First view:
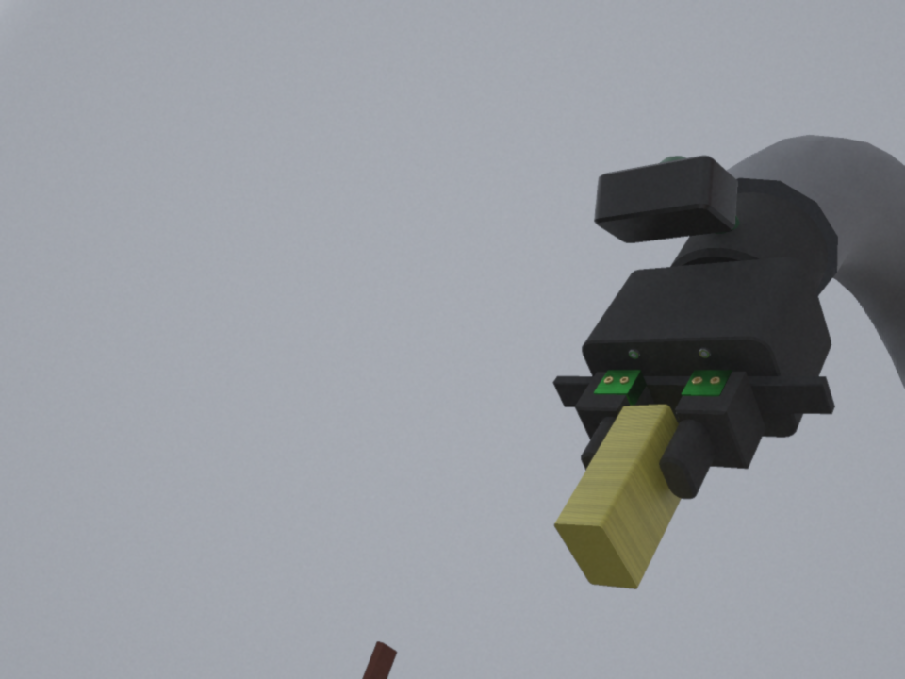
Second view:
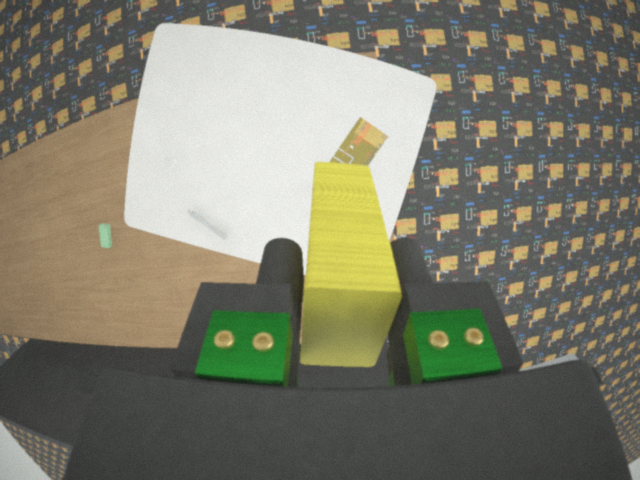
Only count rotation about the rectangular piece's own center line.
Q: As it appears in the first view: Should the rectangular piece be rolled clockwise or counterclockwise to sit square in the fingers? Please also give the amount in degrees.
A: clockwise, 4.9°

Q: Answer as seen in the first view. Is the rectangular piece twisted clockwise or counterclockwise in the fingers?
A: counterclockwise

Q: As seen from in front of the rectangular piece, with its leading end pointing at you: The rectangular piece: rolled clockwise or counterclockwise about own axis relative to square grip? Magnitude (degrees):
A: counterclockwise, 4.9°

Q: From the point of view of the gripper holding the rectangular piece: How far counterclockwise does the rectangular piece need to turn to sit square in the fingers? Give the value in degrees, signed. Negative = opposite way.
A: +4.9
